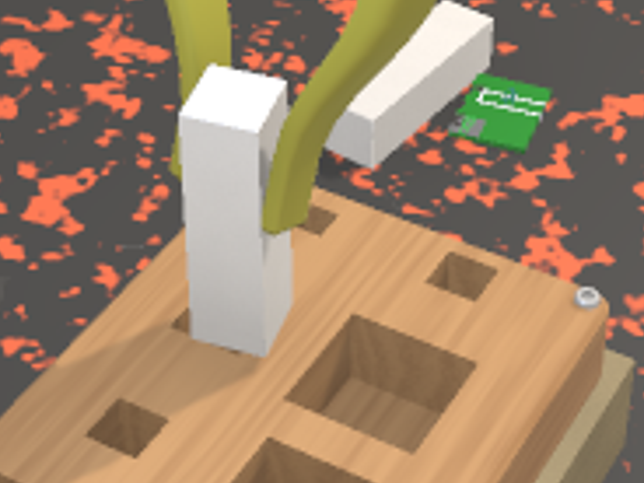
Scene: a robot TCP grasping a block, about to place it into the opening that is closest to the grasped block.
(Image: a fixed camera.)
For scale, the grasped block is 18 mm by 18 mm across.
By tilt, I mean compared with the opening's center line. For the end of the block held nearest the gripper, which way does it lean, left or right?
left

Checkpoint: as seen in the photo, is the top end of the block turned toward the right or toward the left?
left

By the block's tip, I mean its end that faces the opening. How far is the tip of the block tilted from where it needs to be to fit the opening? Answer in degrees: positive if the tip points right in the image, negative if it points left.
+2°

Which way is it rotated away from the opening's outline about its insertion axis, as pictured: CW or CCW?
CCW

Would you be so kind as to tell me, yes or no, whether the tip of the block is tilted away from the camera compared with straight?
Yes

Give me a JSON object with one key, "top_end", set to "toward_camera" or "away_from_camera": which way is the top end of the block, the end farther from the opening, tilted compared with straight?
{"top_end": "toward_camera"}

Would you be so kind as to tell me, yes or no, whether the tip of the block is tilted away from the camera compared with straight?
Yes

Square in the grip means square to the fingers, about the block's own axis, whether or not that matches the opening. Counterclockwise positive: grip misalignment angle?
+23°

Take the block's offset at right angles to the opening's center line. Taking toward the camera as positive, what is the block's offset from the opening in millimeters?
5 mm

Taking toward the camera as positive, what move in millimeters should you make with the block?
-5 mm

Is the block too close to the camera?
Yes.

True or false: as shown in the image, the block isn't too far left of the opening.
True
